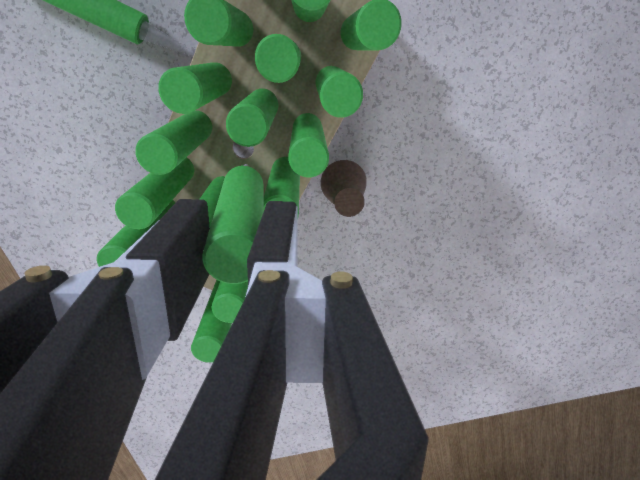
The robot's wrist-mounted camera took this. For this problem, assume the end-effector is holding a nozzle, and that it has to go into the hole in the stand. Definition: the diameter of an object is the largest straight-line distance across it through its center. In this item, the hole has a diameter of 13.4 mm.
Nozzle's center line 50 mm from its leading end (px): [242, 194]
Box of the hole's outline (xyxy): [232, 137, 253, 159]
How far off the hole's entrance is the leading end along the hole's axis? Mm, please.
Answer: Unclear when looking along the axis: probably 33 to 61 mm. A look from the side would settle it.
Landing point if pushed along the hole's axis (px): [253, 150]
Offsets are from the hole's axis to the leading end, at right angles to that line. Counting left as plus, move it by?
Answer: 6.6 mm
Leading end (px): [246, 165]
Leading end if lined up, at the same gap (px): [233, 163]
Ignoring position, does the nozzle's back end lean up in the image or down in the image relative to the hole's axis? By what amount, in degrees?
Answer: 0°
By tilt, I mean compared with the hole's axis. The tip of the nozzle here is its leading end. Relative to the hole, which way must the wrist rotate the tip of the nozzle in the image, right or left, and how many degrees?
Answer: Right, 5 degrees
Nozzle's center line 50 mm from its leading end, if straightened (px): [231, 195]
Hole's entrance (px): [242, 148]
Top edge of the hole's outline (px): [242, 137]
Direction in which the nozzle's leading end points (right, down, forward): [-0.12, -0.41, 0.90]
